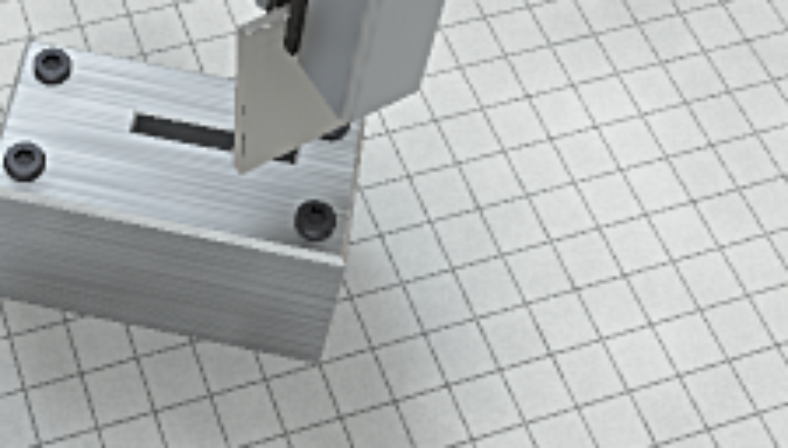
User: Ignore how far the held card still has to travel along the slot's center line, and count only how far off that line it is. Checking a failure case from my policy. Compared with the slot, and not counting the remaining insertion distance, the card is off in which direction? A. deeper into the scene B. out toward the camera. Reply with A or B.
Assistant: B
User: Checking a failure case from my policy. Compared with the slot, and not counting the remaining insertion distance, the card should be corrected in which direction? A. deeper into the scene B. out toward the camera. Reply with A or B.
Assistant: A
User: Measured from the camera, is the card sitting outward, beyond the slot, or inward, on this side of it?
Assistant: Inward
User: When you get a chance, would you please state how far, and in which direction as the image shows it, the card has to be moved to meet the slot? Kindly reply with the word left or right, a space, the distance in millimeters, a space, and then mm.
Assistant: left 13.5 mm
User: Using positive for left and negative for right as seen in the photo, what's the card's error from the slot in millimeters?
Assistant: -13.5 mm
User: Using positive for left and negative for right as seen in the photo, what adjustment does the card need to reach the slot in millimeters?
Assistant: +13.5 mm
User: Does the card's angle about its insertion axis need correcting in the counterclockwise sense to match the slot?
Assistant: No.
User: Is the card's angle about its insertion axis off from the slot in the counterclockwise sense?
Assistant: Yes.
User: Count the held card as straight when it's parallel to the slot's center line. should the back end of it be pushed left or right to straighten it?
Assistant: right
